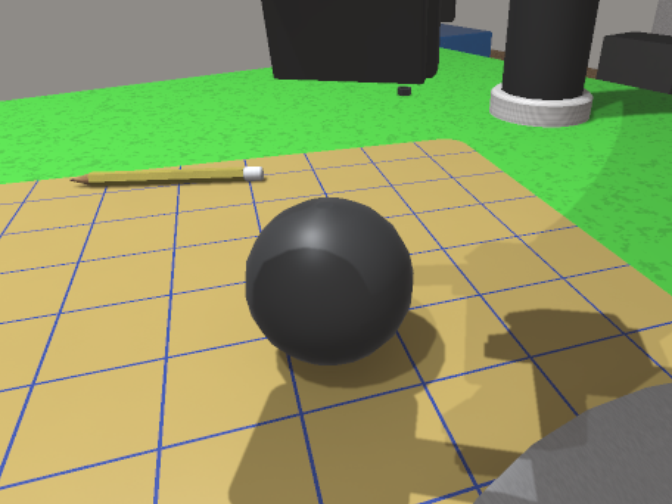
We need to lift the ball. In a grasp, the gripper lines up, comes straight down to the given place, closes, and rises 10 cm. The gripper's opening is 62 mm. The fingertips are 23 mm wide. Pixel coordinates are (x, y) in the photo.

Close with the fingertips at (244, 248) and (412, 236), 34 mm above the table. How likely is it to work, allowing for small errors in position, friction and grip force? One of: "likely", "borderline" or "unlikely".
likely
